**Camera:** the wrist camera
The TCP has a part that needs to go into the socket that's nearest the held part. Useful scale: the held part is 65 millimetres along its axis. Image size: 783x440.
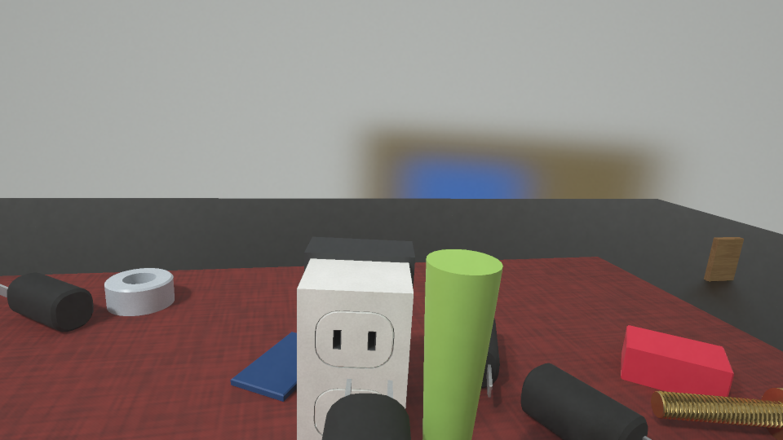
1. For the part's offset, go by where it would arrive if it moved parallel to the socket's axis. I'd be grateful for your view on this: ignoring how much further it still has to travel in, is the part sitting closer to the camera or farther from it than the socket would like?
farther

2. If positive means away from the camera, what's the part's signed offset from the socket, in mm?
+1.4 mm

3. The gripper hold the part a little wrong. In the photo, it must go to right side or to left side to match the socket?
Left side

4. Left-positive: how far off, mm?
-6.3 mm
